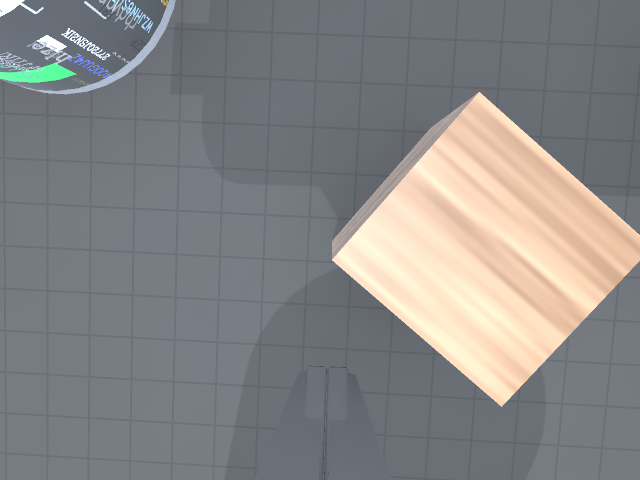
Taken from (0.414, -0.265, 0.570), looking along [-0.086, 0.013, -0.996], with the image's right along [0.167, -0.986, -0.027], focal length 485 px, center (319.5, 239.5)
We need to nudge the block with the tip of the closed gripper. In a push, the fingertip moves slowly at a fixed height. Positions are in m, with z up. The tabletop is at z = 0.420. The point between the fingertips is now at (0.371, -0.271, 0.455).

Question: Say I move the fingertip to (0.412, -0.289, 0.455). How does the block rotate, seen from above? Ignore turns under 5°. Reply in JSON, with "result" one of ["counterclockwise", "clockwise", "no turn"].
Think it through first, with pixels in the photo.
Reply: The push goes from (327, 375) to (431, 221).
In the photo, it goes mostly up.
The center of mass is at (460, 243). Projected to the push's height, it's at (471, 246).
The push's line passes left of the center of mass.
Pushing up, left of the center of mass, turns it clockwise.
Answer: {"result": "clockwise"}

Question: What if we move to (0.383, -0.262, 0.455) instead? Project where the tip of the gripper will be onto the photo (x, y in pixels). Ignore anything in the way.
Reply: (299, 321)
